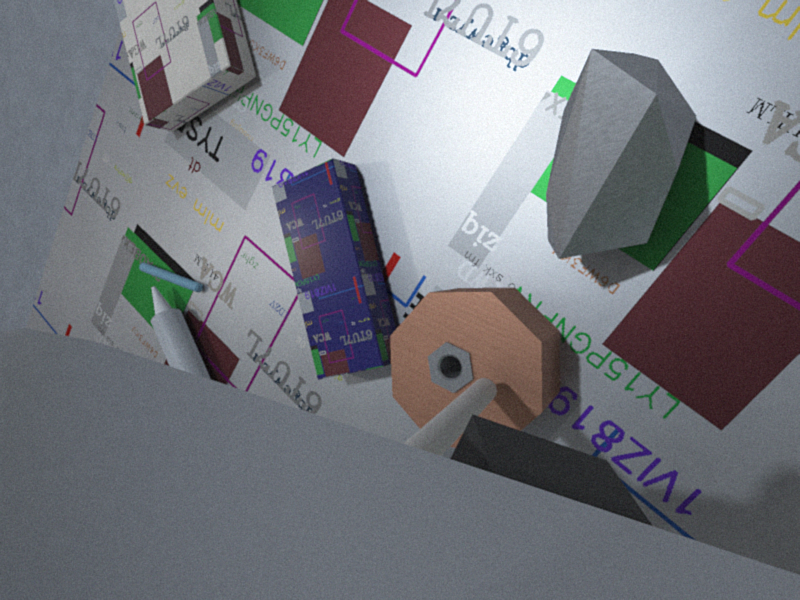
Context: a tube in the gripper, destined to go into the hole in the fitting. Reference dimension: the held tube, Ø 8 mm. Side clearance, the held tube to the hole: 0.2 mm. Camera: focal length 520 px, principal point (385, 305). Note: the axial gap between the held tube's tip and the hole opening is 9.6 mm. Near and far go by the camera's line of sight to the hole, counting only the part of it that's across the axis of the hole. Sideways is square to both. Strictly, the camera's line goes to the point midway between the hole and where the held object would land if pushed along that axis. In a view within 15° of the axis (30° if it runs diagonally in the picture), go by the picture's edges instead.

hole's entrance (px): (449, 367)
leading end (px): (484, 389)
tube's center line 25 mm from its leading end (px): (463, 410)
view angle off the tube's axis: 20°
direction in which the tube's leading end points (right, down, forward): [0.42, -0.09, 0.90]
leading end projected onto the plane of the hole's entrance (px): (493, 383)
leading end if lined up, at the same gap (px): (439, 372)
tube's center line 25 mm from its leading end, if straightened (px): (457, 408)
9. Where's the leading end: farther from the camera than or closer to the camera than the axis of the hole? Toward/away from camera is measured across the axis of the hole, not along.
closer
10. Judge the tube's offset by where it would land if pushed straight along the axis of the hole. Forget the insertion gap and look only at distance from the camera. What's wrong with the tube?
Too close to the camera.
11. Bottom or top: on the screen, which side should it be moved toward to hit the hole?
top
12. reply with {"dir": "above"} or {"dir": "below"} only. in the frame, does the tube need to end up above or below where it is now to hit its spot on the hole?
{"dir": "above"}
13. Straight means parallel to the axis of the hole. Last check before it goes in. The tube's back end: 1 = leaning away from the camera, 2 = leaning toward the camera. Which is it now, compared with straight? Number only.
2
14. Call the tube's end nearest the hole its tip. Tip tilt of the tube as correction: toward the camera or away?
As correction, the tip should be tilted 4° toward the camera.
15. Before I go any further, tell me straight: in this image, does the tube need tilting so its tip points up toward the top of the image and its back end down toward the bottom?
No
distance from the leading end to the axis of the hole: 17 mm
